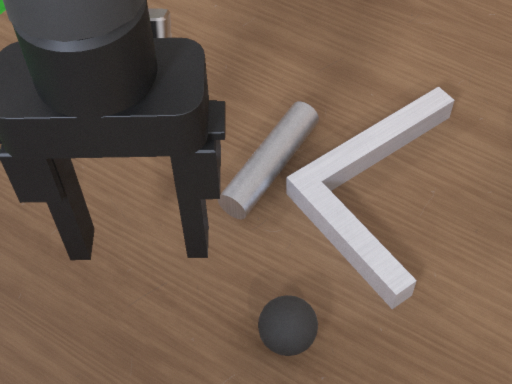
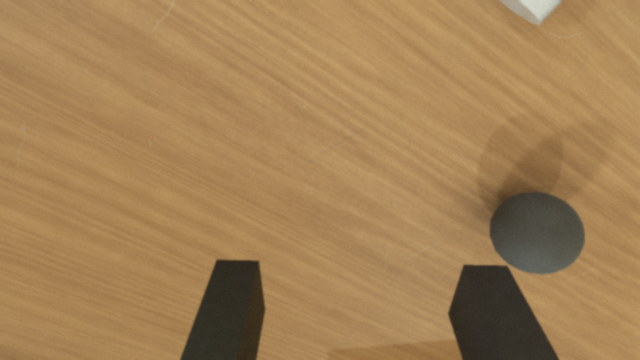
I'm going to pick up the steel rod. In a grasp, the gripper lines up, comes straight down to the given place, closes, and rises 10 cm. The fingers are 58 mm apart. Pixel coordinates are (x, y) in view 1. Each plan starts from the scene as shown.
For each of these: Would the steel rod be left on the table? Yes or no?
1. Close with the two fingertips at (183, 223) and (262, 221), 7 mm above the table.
Yes
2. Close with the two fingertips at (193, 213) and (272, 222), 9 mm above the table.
Yes
